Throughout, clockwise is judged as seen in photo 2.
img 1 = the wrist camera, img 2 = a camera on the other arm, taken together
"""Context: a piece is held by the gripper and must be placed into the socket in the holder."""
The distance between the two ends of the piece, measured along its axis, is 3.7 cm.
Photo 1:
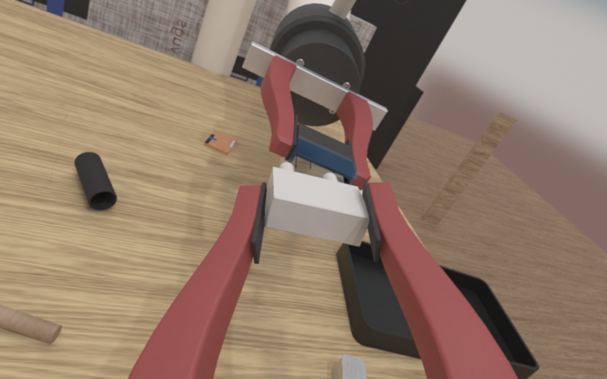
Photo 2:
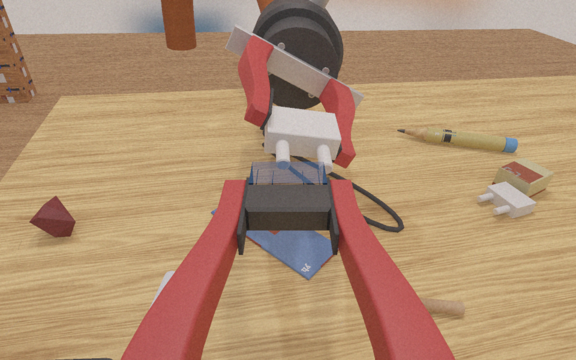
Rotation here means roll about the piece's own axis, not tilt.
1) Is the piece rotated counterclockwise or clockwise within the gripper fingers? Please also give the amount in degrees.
19° counterclockwise

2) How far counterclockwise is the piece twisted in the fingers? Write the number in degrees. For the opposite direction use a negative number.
+19

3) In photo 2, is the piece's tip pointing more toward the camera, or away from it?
toward
